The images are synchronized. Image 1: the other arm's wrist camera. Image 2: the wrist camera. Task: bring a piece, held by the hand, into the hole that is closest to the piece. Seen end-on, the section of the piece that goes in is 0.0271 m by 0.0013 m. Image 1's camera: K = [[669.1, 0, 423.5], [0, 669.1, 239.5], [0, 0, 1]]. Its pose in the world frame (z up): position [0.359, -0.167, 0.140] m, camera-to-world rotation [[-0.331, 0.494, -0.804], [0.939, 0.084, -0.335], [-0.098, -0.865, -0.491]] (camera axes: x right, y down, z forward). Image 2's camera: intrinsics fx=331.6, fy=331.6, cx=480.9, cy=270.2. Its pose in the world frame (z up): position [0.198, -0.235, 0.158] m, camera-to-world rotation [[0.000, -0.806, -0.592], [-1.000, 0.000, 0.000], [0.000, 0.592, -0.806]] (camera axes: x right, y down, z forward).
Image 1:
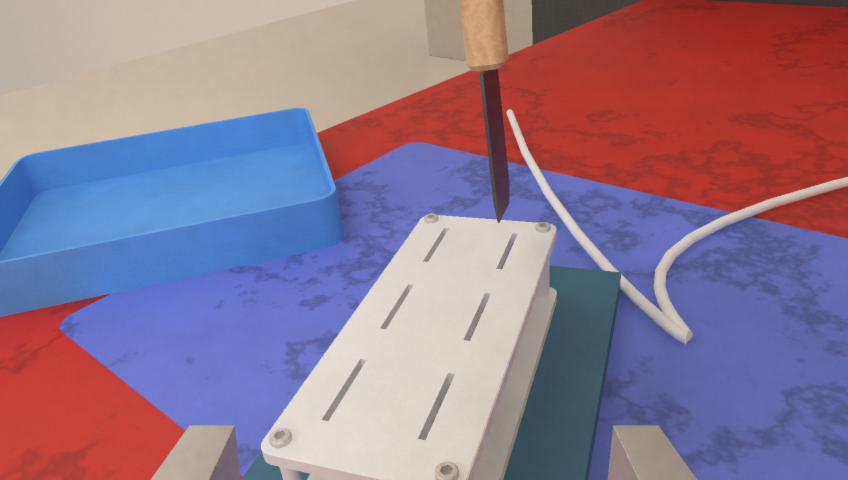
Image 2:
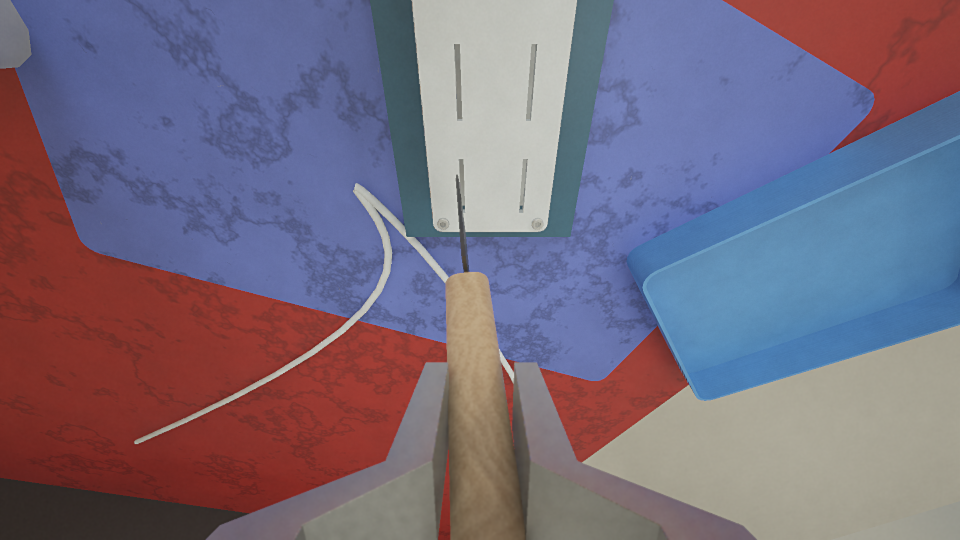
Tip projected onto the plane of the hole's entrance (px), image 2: (462, 182)

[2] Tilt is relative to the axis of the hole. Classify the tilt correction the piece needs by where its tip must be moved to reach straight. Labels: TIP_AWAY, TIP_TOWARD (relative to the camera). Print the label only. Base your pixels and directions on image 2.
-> TIP_AWAY

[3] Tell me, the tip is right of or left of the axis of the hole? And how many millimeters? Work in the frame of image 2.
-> 0.3 mm left

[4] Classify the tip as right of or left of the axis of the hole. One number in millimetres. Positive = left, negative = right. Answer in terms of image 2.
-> 0.3

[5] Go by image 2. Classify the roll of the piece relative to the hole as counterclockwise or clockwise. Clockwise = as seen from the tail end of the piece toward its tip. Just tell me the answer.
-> Counterclockwise
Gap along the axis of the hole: 18.8 mm

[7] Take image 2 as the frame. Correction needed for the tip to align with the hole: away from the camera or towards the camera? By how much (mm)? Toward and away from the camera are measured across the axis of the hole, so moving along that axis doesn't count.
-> 2.7 mm away
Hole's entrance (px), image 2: (462, 187)
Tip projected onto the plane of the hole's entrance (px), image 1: (505, 254)
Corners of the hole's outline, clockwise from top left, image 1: (512, 233), (517, 233), (502, 269), (496, 268)
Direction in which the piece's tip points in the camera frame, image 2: [-0.09, -0.69, 0.72]
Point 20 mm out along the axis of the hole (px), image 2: (460, 204)

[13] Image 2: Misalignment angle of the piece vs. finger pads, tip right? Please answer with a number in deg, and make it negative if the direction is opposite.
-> -5
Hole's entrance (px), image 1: (507, 250)
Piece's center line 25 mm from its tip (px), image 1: (497, 149)

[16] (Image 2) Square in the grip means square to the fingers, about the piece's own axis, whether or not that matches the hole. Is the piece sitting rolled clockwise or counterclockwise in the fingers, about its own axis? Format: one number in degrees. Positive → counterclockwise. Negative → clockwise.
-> 4

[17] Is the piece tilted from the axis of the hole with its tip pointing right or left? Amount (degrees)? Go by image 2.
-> 6° left

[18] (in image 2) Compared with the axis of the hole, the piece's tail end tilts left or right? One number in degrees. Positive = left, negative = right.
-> -6
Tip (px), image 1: (503, 212)
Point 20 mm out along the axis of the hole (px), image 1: (505, 206)
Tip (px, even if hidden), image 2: (460, 198)
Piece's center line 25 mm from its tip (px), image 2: (463, 231)

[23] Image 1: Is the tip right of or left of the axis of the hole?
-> Left
